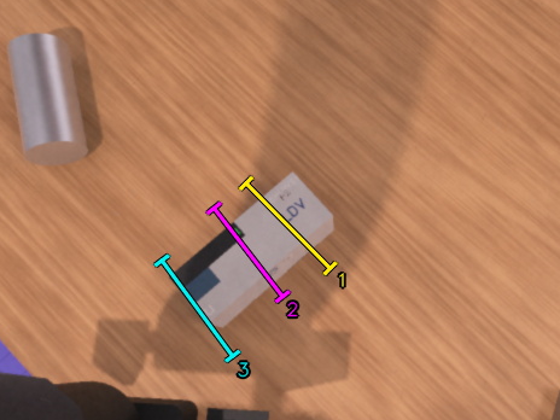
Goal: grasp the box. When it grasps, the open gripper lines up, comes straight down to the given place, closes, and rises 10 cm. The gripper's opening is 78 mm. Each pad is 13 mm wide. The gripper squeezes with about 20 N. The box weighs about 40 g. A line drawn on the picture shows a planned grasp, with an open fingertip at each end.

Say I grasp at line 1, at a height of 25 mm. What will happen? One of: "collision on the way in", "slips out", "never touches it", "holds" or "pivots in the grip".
holds
